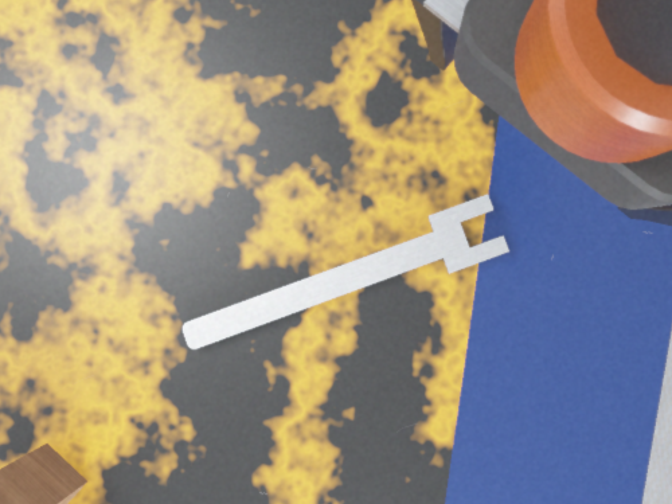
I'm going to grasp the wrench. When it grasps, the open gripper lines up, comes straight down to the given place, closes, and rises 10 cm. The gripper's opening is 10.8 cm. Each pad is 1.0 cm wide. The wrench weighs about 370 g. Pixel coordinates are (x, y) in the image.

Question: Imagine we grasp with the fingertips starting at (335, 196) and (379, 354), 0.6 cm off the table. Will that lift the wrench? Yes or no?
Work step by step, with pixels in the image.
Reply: Way in: clear.
The fingers overlap it by 0.5 cm from their tips.
Width at the pads: 1.8 cm
Once gripped, the pads press on it head-on.
Weight: about 370 g
Center of mass: (357, 274), 0.1 cm horizontally from the middle of where it's gripped
The pads can hold that.
Answer: Yes
